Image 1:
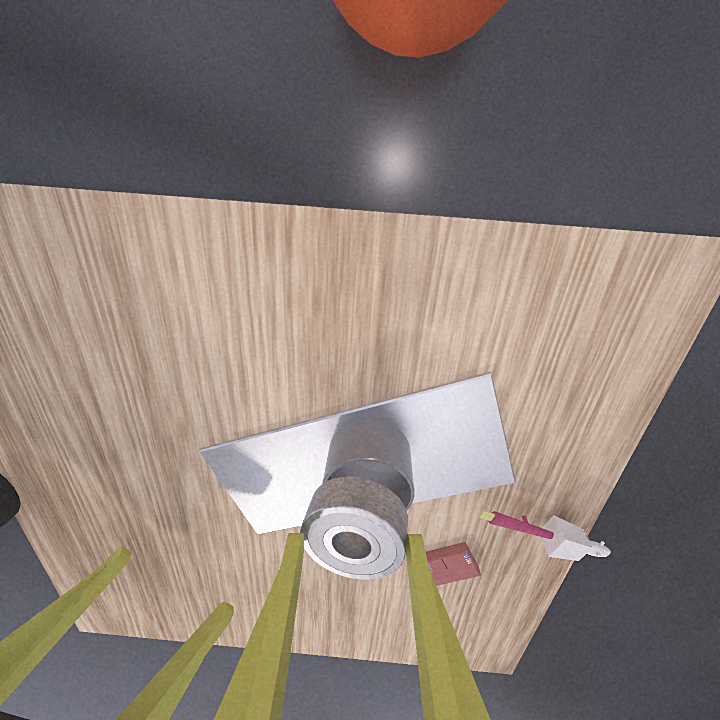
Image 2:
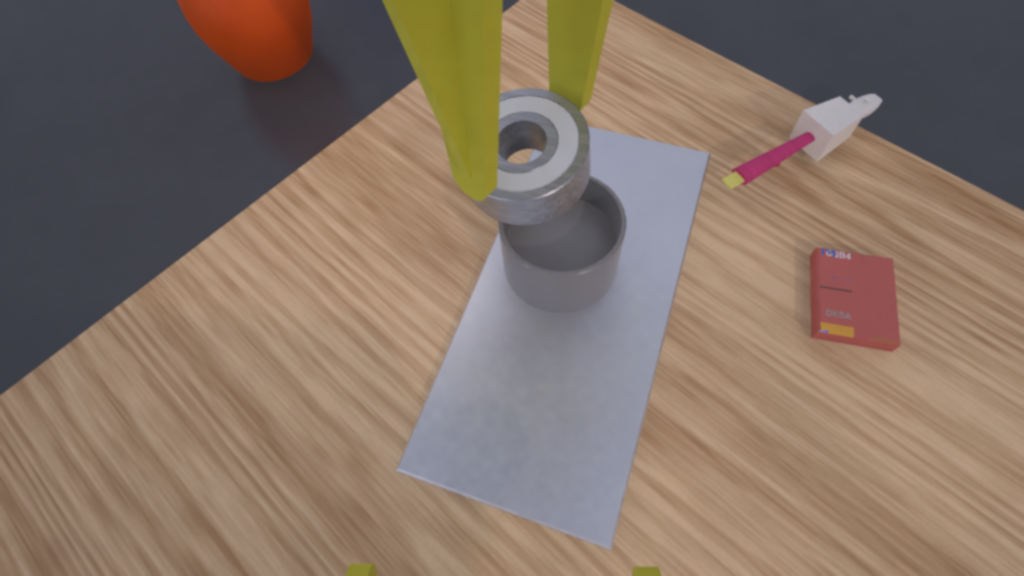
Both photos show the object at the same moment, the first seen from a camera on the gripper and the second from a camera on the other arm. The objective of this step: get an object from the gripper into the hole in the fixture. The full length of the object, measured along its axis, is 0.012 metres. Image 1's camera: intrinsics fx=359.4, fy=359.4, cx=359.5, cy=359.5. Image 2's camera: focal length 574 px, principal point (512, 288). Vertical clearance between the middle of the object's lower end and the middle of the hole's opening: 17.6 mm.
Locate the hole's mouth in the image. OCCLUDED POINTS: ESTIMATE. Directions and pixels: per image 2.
(561, 219)
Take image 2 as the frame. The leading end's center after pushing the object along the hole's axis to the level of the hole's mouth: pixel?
(529, 208)
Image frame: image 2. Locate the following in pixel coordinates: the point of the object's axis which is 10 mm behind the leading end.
(522, 146)
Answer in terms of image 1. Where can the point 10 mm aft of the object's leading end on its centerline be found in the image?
(352, 540)
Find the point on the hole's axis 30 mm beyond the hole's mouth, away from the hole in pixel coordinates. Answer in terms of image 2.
(564, 148)
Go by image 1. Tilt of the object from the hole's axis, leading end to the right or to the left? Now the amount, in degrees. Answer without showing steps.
7° right
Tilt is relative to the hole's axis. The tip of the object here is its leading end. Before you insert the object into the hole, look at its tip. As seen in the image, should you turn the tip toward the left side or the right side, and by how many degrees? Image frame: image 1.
The left side, 7 degrees
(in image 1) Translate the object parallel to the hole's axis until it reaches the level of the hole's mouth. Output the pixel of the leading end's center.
(361, 474)
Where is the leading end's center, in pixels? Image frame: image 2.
(527, 169)
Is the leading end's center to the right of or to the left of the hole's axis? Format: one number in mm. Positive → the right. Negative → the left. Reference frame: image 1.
-2.9
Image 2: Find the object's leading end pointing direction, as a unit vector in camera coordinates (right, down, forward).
[0.14, 0.37, 0.92]
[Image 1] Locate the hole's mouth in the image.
(367, 494)
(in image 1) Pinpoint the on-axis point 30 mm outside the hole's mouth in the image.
(364, 568)
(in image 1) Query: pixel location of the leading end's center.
(358, 513)
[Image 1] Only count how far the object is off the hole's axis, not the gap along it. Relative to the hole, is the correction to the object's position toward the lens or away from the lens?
Away from the lens
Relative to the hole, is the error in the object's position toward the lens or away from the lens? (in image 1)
Toward the lens
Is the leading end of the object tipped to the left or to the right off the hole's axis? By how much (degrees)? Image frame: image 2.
5° right
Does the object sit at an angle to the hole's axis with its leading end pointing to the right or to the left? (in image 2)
right
